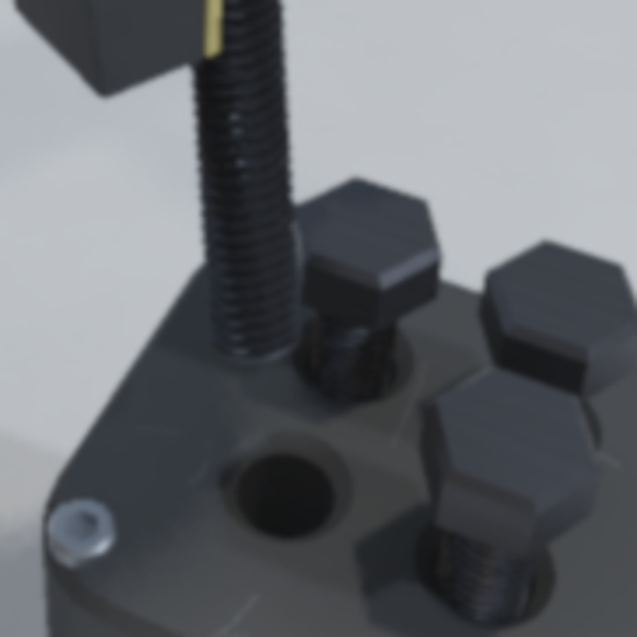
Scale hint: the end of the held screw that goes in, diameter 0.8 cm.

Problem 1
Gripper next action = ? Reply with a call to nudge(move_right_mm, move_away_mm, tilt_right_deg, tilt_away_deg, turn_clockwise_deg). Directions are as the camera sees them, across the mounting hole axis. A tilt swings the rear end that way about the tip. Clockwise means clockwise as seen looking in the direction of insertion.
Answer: nudge(3.6, -3.3, 7, -16, 0)
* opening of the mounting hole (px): (286, 484)
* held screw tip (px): (255, 339)
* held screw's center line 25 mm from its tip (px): (238, 66)
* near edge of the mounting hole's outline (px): (283, 528)
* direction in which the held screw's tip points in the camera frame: [0.06, 0.94, 0.33]
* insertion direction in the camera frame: [-0.03, 0.81, 0.58]
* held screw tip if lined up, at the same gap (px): (296, 373)
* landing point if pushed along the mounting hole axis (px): (248, 449)
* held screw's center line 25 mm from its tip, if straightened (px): (270, 113)
